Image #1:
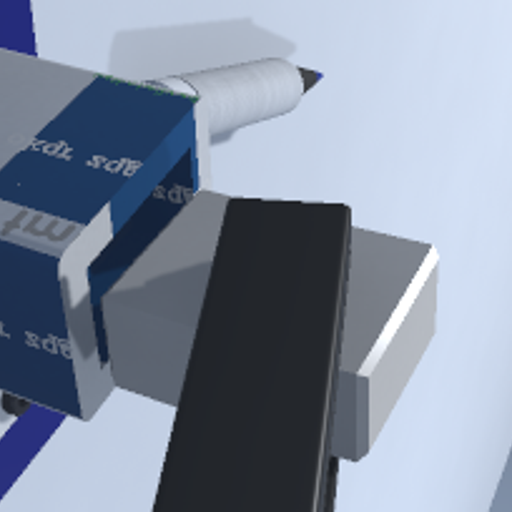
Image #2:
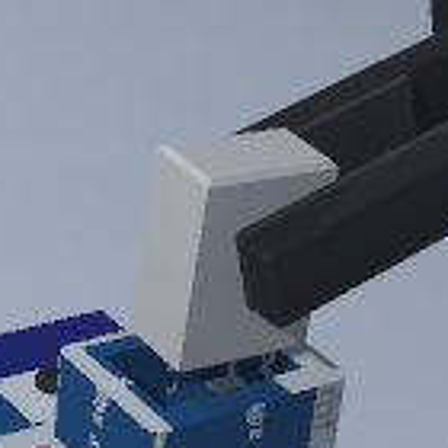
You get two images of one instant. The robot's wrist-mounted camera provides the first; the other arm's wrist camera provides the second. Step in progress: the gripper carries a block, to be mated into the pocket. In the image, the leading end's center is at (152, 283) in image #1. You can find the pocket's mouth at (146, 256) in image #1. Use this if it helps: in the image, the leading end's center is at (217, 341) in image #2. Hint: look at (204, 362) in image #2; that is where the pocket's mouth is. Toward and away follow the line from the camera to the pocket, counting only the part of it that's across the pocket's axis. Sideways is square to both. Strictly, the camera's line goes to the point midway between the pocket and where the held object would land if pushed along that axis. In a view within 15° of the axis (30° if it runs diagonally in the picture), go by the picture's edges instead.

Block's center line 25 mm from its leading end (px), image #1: (400, 352)
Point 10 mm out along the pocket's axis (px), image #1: (240, 282)
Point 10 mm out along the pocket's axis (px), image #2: (213, 289)
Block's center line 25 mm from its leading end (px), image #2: (248, 155)
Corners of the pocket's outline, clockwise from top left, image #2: (103, 356), (241, 320), (303, 368), (163, 408)
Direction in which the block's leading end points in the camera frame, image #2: [-0.16, 0.91, 0.39]
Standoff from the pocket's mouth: 1.8 mm
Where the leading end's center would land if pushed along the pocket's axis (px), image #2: (215, 354)
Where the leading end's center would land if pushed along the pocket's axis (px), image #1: (135, 278)

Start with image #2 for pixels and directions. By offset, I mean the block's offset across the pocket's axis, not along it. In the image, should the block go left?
Yes

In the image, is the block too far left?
No

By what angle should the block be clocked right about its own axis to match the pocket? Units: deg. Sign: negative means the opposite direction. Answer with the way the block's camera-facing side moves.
1

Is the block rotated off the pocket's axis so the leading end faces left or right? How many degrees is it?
Left, 2°

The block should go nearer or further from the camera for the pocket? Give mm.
Nearer, 2.3 mm.

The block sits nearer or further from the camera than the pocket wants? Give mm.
Further, 2.3 mm.

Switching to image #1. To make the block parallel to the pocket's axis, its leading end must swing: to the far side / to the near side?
Near side
